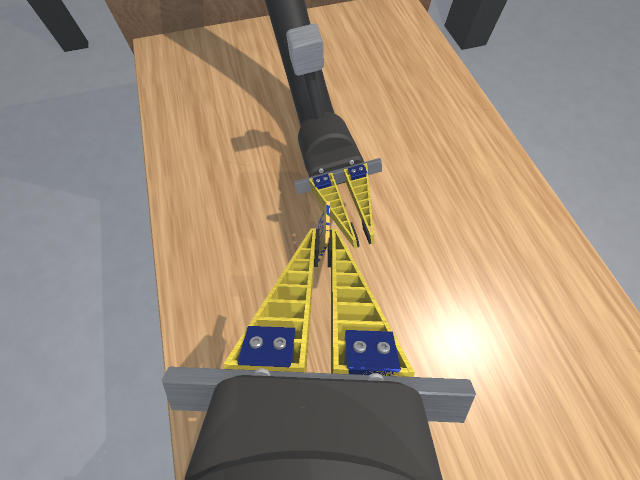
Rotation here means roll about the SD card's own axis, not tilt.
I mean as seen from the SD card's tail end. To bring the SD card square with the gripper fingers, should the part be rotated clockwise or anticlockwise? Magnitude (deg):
Anticlockwise, 15°

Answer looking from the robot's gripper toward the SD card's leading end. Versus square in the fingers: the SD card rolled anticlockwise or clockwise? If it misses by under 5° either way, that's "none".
Clockwise

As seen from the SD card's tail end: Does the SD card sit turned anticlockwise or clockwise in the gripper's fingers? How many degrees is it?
Clockwise, 15°
